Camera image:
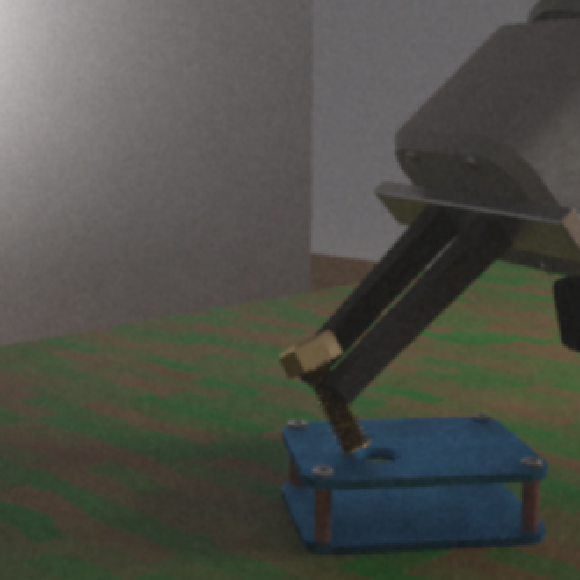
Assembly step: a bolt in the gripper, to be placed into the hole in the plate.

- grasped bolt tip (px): (356, 449)
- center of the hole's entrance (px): (378, 455)
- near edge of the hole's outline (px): (378, 460)
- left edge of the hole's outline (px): (360, 454)
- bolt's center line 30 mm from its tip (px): (312, 359)
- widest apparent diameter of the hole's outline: 35 px
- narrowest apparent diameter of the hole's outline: 11 px
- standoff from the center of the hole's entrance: 2 mm
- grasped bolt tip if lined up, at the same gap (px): (378, 447)
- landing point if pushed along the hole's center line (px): (356, 457)
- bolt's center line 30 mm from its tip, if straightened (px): (358, 351)
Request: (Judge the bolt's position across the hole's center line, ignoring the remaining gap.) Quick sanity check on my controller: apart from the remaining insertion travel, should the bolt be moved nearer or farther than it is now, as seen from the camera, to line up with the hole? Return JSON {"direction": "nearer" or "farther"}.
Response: {"direction": "farther"}
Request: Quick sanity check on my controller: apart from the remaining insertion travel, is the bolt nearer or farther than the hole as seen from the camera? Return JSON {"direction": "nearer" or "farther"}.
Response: {"direction": "nearer"}
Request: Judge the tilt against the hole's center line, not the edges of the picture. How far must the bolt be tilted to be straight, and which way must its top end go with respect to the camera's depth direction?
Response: 13 degrees, top end toward the camera
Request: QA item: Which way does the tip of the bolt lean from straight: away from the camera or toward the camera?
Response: The tip leans 13° toward the camera.
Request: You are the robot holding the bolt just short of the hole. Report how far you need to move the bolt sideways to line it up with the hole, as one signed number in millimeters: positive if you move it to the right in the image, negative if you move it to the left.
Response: +6 mm
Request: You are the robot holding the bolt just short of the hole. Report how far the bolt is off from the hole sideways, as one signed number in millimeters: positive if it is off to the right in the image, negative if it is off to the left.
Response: -6 mm
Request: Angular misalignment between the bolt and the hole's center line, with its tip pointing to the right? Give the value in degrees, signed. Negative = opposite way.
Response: 27
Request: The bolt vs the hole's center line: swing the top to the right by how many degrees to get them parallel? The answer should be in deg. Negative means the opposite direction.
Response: 27
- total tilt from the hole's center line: 30°
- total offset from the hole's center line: 7 mm
